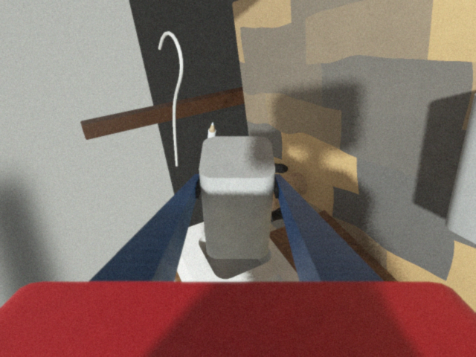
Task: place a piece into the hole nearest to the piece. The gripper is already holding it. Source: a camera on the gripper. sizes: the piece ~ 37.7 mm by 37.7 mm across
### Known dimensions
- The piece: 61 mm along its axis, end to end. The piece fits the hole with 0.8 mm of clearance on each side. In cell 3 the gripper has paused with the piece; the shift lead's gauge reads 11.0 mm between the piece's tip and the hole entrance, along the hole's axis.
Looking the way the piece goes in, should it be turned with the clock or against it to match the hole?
Against it
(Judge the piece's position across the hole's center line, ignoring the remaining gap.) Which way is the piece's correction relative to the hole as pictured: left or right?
Left
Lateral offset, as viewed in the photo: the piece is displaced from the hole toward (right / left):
Right
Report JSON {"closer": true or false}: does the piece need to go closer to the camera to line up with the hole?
{"closer": true}
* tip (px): [237, 234]
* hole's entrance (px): [234, 248]
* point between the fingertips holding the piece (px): [237, 177]
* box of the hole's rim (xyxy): [194, 218, 276, 283]
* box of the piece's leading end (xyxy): [205, 213, 269, 258]
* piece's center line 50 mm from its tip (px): [237, 172]
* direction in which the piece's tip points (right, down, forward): [0.00, 0.78, 0.62]
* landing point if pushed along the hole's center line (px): [237, 246]
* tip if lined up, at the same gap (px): [234, 236]
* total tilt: 0 degrees
